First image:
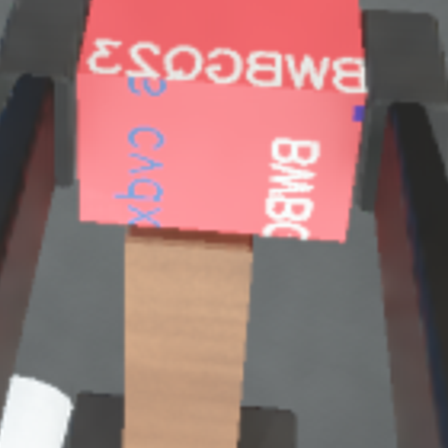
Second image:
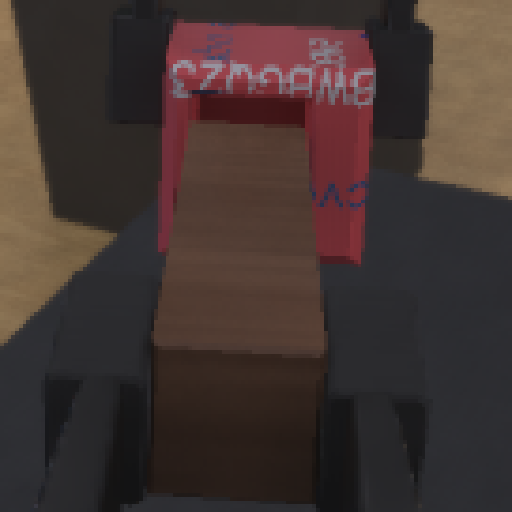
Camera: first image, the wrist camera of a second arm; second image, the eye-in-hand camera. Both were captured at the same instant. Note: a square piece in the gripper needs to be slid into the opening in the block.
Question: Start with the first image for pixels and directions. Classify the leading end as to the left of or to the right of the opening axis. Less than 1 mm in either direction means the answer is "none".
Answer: none
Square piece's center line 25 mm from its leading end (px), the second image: (242, 240)
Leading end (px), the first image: (192, 192)
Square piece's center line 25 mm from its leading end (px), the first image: (187, 307)
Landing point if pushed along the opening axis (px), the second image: (246, 158)
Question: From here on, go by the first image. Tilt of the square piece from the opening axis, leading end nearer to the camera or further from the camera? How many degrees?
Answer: 1° further
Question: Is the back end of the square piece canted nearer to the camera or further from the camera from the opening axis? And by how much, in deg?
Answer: 1° nearer
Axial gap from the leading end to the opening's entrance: 8.9 mm
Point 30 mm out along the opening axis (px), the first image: (191, 292)
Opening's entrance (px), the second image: (249, 155)
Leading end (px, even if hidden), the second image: (245, 177)
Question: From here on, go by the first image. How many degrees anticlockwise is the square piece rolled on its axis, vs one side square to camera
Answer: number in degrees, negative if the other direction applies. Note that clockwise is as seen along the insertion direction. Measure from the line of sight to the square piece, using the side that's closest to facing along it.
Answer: 2
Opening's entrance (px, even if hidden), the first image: (198, 149)
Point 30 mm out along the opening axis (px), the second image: (245, 227)
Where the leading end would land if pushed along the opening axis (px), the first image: (195, 147)
